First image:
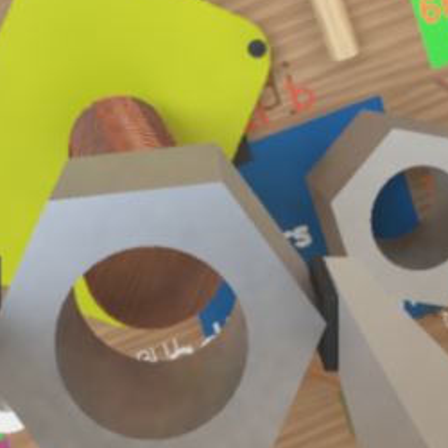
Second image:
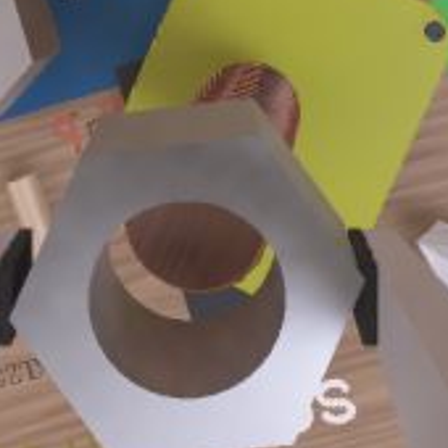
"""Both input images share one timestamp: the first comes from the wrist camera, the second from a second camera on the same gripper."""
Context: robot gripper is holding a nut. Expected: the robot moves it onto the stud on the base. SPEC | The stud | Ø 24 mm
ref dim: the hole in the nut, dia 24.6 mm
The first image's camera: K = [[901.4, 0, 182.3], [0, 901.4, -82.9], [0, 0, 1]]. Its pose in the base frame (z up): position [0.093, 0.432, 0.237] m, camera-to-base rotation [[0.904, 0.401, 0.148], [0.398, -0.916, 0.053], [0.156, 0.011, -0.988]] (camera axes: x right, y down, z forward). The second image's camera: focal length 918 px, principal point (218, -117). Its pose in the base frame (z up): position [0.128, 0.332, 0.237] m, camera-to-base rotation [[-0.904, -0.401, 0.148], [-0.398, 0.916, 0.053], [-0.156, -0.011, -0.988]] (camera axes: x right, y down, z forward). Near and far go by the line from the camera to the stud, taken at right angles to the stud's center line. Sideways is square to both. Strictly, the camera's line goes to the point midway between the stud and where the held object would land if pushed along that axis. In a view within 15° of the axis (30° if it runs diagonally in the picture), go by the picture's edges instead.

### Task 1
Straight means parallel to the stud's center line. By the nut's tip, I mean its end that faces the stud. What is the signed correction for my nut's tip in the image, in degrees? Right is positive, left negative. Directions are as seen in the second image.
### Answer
8.3°
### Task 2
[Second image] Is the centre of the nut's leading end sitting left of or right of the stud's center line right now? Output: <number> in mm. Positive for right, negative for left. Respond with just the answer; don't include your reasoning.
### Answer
1
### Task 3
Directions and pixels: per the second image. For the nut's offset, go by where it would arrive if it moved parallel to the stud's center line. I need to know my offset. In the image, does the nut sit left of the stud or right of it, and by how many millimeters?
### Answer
Right of it, 1 mm
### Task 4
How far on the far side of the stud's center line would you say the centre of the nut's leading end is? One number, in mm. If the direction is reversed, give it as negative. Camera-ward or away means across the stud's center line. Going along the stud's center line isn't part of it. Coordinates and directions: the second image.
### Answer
0
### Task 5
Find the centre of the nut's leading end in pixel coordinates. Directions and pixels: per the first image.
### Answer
(156, 278)
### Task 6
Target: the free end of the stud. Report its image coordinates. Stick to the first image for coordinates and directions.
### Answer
(156, 259)
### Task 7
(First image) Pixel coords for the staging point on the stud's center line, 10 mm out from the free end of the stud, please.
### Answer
(164, 285)
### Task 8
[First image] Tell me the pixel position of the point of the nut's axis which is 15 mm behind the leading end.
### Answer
(152, 323)
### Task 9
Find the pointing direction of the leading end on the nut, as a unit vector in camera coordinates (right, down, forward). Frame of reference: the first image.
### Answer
[0.00, 0.00, 1.00]
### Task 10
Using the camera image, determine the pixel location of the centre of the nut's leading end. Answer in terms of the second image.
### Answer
(191, 236)
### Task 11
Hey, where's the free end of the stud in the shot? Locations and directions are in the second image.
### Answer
(194, 218)
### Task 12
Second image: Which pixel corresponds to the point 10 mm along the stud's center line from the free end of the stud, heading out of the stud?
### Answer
(181, 243)
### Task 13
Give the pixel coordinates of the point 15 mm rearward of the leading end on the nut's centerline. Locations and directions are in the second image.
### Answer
(188, 281)
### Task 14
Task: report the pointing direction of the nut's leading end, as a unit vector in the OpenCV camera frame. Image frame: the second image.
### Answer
[0.00, 0.00, 1.00]
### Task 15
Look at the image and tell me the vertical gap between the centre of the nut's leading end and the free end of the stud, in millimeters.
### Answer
7
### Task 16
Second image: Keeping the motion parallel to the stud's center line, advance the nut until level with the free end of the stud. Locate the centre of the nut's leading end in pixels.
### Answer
(200, 219)
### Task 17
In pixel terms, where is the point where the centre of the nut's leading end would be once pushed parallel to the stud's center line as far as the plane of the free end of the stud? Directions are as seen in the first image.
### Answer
(150, 259)
